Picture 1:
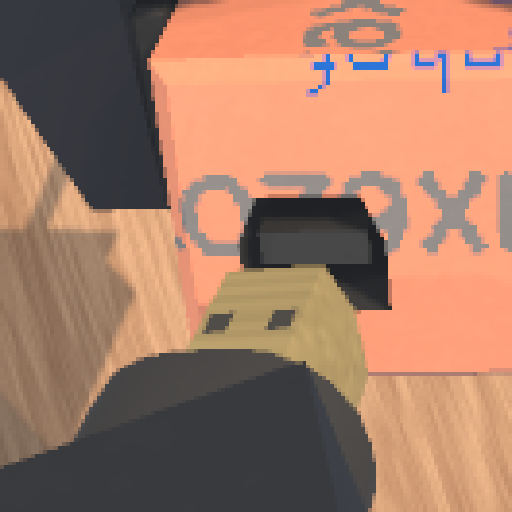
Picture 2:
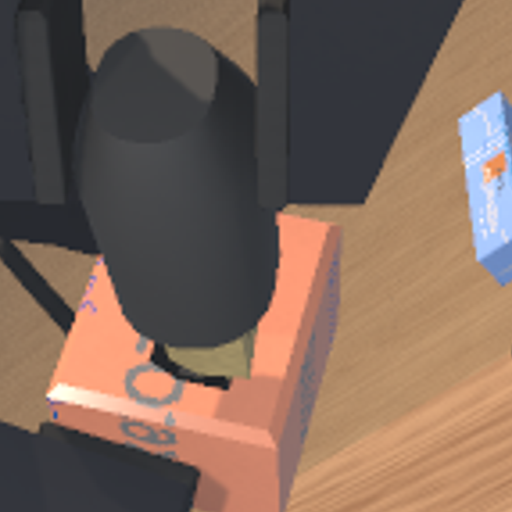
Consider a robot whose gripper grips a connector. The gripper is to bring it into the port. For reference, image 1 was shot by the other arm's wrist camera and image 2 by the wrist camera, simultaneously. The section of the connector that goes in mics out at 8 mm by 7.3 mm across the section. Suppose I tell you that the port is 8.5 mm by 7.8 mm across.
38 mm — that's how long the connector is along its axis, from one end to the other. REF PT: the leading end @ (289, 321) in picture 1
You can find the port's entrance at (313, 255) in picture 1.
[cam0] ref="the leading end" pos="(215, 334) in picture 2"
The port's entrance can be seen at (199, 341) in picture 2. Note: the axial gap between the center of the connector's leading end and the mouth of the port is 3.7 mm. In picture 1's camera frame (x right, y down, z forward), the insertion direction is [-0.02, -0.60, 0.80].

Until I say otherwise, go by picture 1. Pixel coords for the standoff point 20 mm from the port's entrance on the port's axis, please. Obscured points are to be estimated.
(263, 480)

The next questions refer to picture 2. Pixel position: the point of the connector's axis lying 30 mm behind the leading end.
(169, 147)

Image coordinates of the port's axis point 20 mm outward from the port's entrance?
(184, 211)

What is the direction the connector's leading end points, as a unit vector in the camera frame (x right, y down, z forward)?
[0.02, 0.41, 0.91]

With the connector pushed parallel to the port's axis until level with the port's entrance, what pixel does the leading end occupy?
(217, 356)

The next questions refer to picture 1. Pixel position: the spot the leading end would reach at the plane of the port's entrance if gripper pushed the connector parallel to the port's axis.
(297, 284)

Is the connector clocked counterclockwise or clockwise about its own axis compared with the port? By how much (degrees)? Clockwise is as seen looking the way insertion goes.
Counterclockwise, 7°

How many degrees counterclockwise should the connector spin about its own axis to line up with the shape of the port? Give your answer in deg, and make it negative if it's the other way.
-7

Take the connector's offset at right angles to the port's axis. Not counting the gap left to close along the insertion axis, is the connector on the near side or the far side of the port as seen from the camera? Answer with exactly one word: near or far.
far

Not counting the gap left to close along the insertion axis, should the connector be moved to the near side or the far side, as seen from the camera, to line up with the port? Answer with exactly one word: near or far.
near

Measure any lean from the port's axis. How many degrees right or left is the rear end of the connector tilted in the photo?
6° left.

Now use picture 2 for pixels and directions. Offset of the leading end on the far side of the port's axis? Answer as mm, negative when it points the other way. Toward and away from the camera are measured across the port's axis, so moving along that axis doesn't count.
-2

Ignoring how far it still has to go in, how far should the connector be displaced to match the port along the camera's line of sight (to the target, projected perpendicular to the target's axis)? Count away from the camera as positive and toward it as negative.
+2 mm
